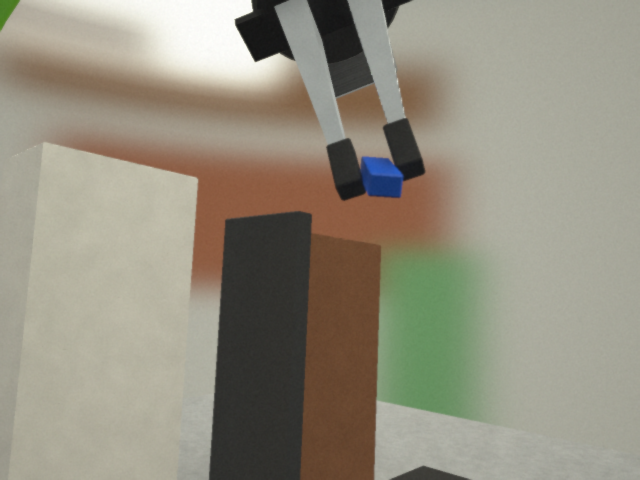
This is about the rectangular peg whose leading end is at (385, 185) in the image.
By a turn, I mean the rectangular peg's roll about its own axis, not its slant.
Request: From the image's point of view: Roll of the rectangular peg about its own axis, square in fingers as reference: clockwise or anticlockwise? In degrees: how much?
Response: 23.8° clockwise
